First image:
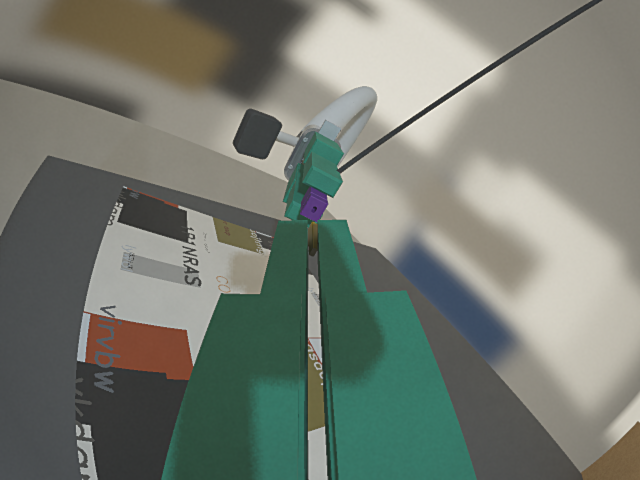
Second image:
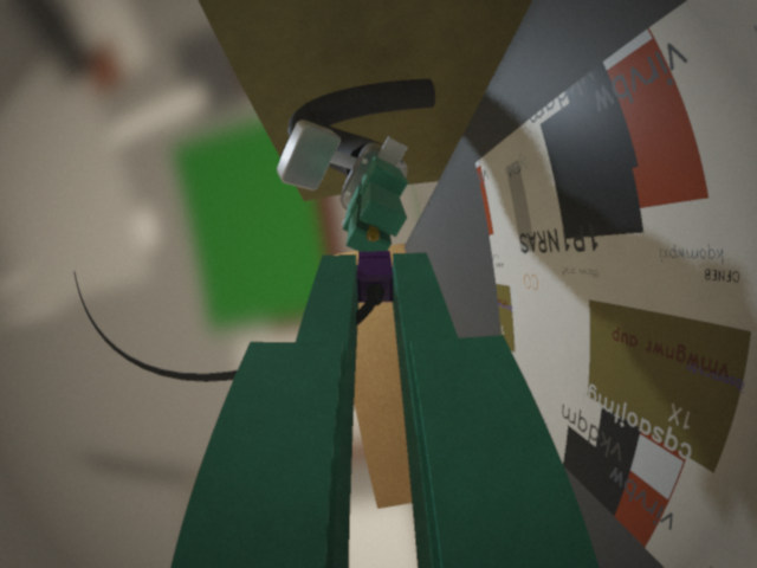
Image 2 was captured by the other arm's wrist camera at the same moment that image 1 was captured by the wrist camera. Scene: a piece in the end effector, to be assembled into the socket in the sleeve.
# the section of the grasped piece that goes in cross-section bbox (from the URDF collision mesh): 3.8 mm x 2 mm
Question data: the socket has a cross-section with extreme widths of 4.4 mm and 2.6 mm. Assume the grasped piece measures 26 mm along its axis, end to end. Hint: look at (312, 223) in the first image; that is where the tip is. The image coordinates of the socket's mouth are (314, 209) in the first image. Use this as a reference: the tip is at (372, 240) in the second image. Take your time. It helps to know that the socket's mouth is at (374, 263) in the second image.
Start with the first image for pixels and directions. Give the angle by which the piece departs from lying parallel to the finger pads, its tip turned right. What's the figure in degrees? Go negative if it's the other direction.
-1

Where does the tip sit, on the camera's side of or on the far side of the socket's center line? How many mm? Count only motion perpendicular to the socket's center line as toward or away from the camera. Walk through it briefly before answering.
The first image: tip at (312, 223), socket at (314, 209)
The second image: tip at (372, 240), socket at (374, 263)
Let g be the gap along the axis, d the offset away from the first image's camera, and s the offset to the right in the first image
s ≈ -1.2 mm
In the first image it looks 7.3 mm out along the axis: 0.39 g + 0.92 d + 0.01 s = 7.3
In the second image it looks 11.5 mm out along the axis: 0.44 g - 0.44 d - 0.78 s = 11.5
Solving: g = 22.4 mm, d = -1.6 mm
Answer: 1.6 mm to the camera's side
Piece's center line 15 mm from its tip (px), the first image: (312, 239)
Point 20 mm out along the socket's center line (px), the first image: (314, 224)
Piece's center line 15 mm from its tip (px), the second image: (373, 230)
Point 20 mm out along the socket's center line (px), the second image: (374, 245)
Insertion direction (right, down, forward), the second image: [0.02, 0.50, -0.86]
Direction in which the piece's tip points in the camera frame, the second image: [-0.01, 0.48, -0.88]
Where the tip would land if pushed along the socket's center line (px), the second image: (373, 259)
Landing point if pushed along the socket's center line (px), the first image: (312, 207)

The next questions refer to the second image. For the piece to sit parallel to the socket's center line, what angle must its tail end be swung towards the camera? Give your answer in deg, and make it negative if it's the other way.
2
